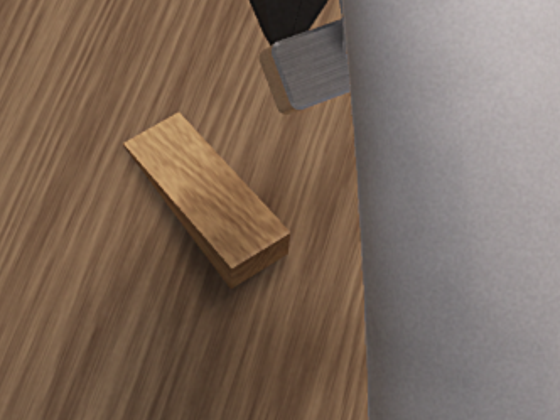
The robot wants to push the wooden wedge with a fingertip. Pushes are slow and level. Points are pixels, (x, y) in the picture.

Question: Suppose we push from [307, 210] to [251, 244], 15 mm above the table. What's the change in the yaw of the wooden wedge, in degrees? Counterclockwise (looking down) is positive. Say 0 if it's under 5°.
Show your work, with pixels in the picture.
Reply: In the picture, it goes mostly left.
The center of mass is at [218, 210]. Projected to the push's height, it's at [218, 204].
The push's line passes below the center of mass.
Pushing left, below the center of mass, turns it clockwise.
Answer: -22
